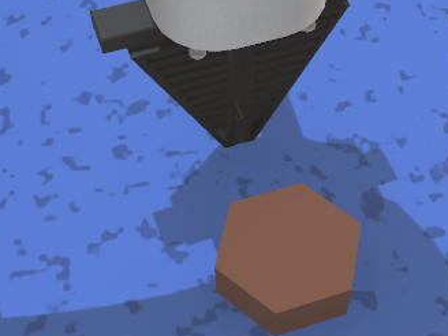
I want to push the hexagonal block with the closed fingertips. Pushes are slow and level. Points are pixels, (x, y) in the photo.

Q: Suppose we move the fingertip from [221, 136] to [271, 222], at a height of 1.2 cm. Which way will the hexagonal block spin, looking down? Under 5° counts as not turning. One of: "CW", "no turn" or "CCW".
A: no turn
